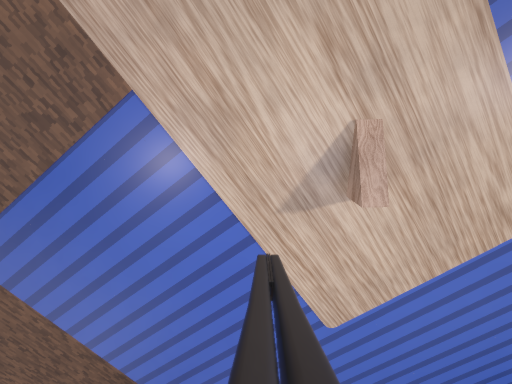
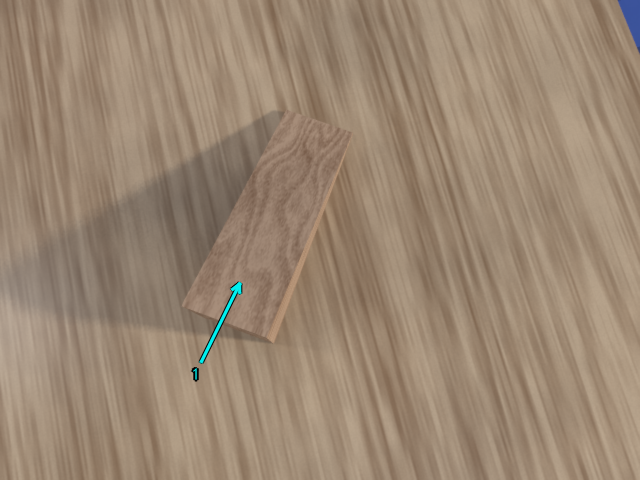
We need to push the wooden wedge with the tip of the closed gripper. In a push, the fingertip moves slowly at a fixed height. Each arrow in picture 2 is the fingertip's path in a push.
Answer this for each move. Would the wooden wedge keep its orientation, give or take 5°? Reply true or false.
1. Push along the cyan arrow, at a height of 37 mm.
true
